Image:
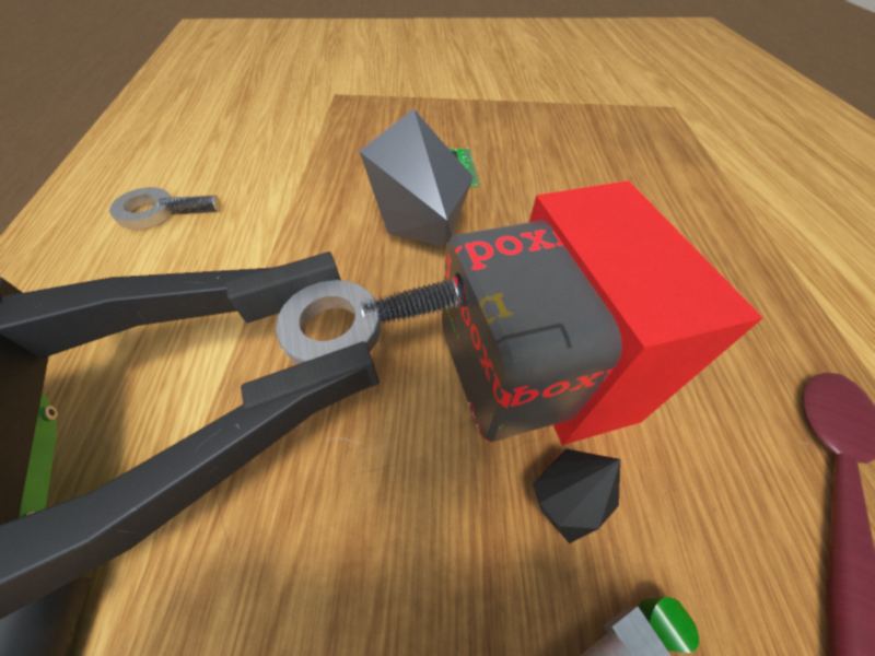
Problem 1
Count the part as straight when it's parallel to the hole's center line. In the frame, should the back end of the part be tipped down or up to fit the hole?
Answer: up
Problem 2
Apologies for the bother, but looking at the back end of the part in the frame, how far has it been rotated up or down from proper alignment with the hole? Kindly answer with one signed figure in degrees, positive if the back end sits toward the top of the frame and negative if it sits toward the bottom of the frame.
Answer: -2°
